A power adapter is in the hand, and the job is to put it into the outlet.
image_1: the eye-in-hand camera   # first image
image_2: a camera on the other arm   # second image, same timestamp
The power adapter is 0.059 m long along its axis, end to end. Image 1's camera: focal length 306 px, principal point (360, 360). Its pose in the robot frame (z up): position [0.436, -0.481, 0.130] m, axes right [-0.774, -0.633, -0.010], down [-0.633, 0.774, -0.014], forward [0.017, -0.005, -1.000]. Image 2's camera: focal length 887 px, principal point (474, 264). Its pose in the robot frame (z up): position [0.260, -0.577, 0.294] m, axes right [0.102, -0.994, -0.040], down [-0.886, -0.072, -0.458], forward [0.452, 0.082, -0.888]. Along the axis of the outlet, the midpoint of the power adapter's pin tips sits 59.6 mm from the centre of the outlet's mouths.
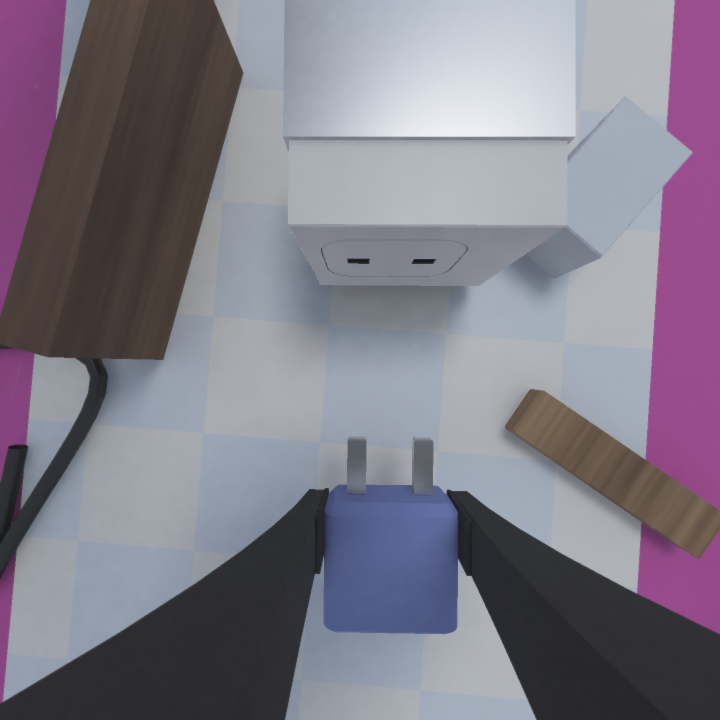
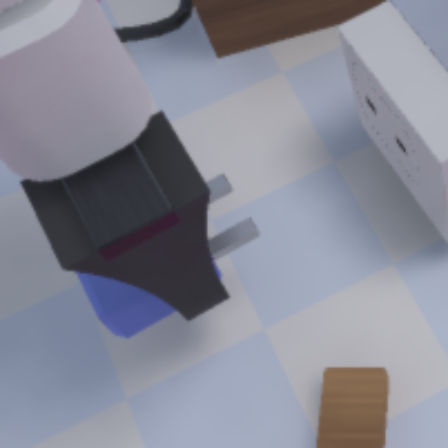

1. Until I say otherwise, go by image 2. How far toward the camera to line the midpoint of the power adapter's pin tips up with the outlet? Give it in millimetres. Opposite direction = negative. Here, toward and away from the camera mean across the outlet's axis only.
0.1

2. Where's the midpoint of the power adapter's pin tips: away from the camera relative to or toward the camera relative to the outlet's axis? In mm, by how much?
away, 0.1 mm
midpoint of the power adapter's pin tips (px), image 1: (389, 438)
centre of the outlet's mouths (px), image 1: (391, 261)
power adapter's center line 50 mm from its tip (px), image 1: (388, 587)
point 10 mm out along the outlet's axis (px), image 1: (390, 290)
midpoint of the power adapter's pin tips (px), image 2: (242, 203)
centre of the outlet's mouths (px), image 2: (385, 125)
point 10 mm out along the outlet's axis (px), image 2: (362, 137)
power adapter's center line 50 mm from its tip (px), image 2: (112, 274)
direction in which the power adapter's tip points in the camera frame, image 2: [0.84, -0.50, 0.22]
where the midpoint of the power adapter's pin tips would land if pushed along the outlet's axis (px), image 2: (385, 125)
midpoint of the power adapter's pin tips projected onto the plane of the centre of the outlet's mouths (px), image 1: (391, 261)
